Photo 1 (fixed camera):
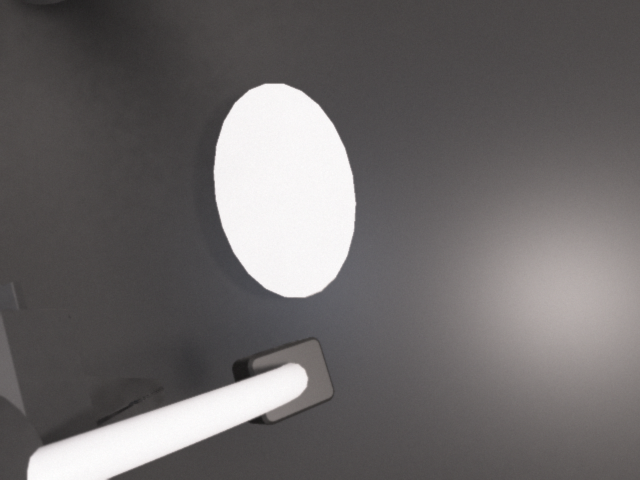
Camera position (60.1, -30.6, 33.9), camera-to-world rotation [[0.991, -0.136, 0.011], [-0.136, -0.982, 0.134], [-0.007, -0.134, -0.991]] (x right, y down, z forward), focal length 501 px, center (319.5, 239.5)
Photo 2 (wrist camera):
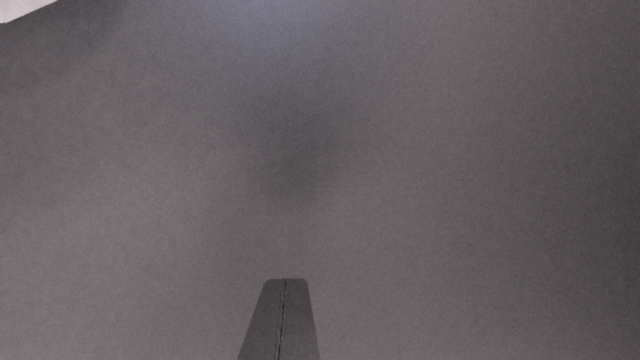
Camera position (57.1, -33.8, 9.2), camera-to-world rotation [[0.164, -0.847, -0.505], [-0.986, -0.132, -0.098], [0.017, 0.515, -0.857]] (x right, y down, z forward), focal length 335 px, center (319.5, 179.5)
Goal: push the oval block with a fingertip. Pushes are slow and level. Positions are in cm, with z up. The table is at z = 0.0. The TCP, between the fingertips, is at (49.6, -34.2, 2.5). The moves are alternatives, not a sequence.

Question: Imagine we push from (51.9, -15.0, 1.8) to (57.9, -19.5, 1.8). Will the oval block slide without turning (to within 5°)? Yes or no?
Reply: No

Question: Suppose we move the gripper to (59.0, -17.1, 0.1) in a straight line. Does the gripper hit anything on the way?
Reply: Yes.

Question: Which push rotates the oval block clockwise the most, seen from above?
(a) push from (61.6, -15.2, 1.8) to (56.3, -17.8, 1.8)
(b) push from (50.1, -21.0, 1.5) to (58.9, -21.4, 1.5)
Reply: (b)

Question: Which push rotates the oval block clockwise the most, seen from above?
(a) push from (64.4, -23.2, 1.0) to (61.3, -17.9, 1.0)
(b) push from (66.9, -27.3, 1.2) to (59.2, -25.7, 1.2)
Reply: (b)

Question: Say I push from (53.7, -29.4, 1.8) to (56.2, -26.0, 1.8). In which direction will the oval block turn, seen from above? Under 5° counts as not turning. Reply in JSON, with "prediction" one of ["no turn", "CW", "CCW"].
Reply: {"prediction": "no turn"}

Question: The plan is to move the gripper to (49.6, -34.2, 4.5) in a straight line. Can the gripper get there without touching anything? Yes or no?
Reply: Yes

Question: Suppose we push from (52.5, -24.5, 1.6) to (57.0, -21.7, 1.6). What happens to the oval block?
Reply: It slides, and turns clockwise by about 10° (seen from above).

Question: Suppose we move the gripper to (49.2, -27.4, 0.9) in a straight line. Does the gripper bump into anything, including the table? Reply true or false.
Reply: false
